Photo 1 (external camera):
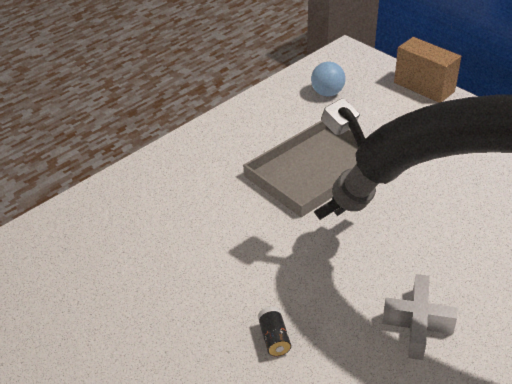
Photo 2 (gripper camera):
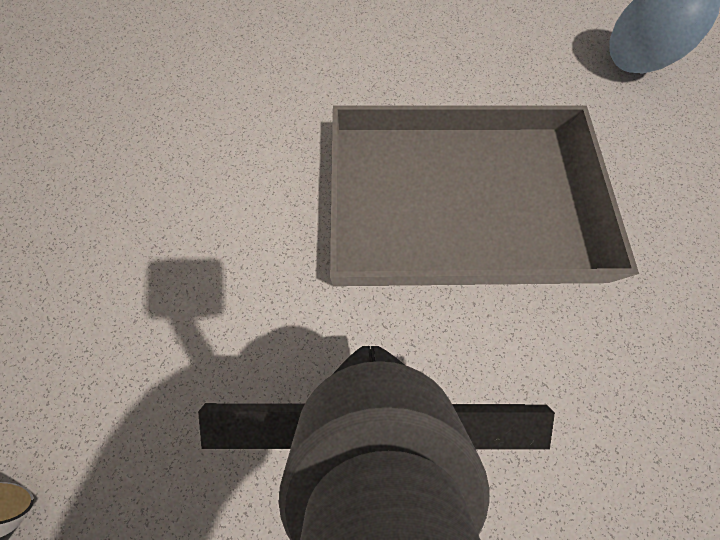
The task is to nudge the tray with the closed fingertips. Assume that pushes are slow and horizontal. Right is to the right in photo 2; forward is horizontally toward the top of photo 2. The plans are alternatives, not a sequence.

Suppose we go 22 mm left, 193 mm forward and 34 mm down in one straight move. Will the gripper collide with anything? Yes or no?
Yes

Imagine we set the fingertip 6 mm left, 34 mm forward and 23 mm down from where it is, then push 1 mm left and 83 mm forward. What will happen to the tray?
It slides, and turns clockwise by about 25° (seen from above).

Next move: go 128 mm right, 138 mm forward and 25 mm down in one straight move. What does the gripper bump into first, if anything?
The tray

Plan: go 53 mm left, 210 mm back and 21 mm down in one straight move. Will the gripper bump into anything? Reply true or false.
true

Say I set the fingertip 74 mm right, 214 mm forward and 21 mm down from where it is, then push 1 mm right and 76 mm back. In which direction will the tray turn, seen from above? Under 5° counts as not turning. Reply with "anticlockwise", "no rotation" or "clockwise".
no rotation
